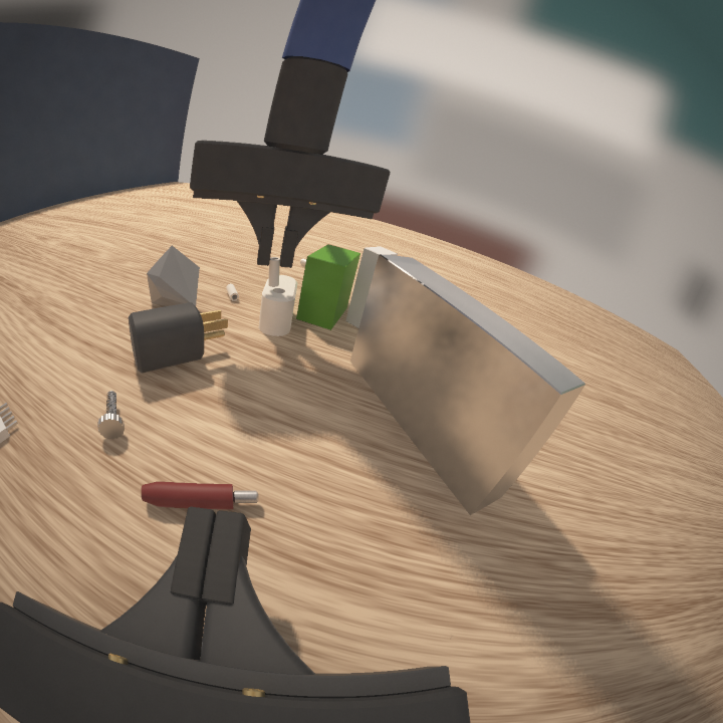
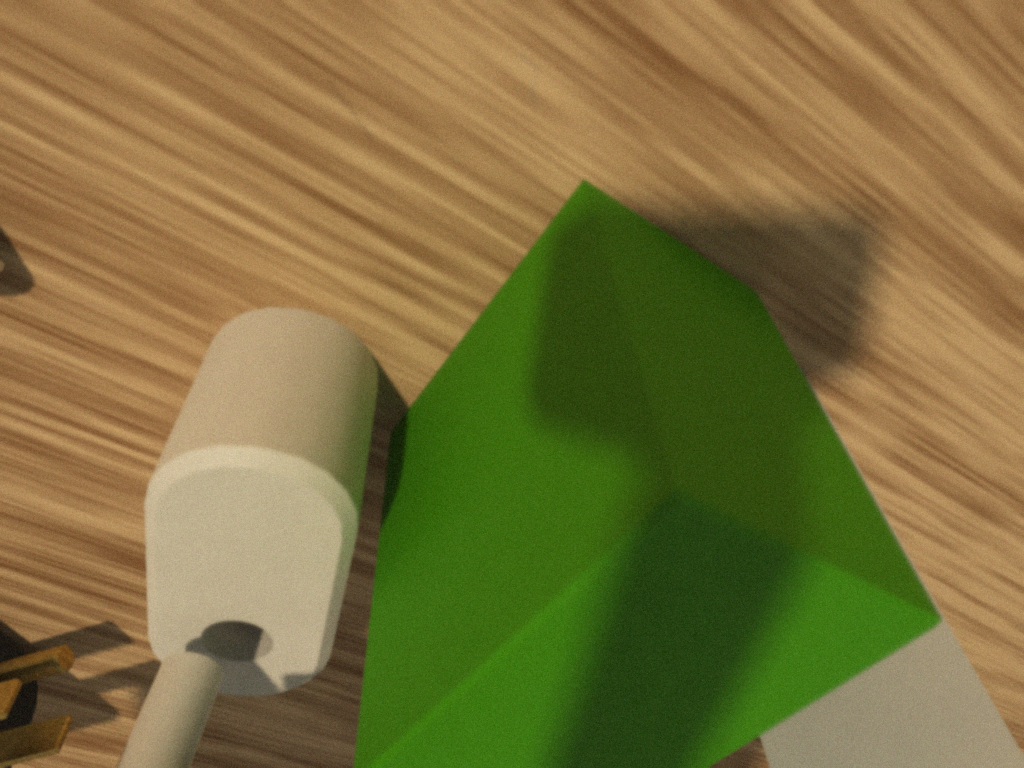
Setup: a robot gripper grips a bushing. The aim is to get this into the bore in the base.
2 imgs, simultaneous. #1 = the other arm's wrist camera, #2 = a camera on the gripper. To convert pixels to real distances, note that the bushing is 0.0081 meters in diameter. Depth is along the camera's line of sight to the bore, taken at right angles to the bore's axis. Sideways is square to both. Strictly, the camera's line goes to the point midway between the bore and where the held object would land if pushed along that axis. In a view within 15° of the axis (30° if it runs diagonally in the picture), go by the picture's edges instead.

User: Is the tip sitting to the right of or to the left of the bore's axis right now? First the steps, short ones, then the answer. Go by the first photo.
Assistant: Tip at (273, 284), bore at (279, 290)
Gap along the axis ≈ 4.3 mm
Pushed straight in, it lands at (272, 290)
Its miss has a component of 6.2 px left
Scale that way ≈ 1.31 px/mm
Offset = 6.2 / 1.31 = 4.7 mm
=> Left
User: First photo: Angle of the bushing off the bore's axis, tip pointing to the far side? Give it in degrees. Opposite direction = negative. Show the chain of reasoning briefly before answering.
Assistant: If it were straight, the bushing would be seen about 68° from end-on
It's seen about 67° from end-on
Its back end leans 68 - 67 = 1° to the near side, so its tip points to the far side
=> 1
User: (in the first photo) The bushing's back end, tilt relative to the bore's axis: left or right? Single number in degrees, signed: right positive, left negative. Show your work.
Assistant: Tip at (273, 284)
20 mm back along its center line: (274, 259)
If it were straight, that would be at (277, 259)
The difference has a component of 2.5 px left
At about 1.37 px/mm, that's 2.5 / 1.37 = 1.8 mm
Its back end leans asin(1.8 / 20) = 5° that way, so its tip points right
=> -5
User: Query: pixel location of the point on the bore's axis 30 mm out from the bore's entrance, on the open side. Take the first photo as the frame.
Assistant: (284, 253)
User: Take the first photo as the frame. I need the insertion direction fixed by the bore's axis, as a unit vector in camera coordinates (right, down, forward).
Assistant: [-0.23, 0.81, 0.53]
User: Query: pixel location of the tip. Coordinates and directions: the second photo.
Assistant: (193, 669)
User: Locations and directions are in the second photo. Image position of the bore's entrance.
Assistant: (237, 641)
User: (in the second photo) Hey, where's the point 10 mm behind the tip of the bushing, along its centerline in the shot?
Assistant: (163, 741)
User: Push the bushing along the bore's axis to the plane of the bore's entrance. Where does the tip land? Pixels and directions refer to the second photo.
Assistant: (201, 640)
